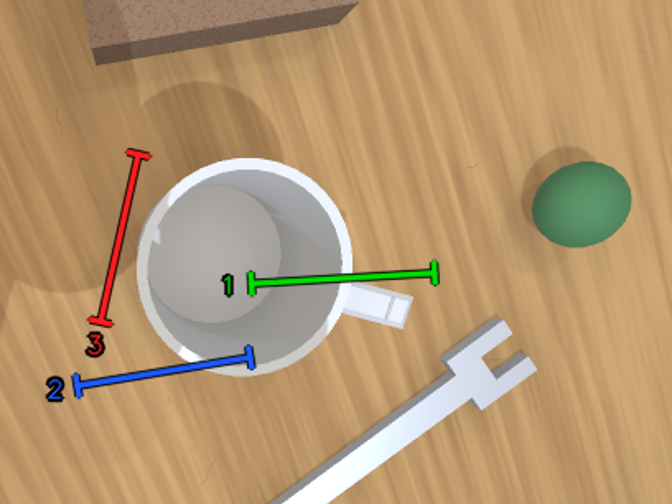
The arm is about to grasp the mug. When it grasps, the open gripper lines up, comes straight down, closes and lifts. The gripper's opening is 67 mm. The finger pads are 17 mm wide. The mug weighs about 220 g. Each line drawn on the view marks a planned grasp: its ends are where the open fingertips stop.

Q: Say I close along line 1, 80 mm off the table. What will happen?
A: It's held firmly, and lifts cleanly.
